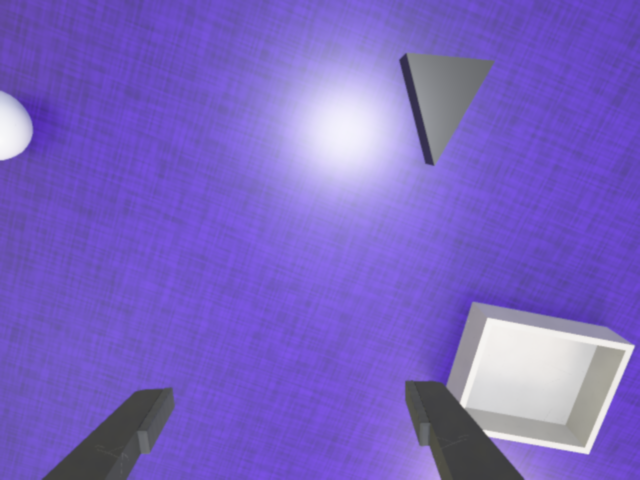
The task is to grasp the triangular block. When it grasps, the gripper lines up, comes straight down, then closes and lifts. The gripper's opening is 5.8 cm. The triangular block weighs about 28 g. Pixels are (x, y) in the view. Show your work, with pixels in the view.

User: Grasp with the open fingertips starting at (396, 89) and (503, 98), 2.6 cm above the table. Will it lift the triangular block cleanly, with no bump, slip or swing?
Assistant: Way in: clear.
Between the pads: nothing. They close 0.4 cm short of it.
Answer: No
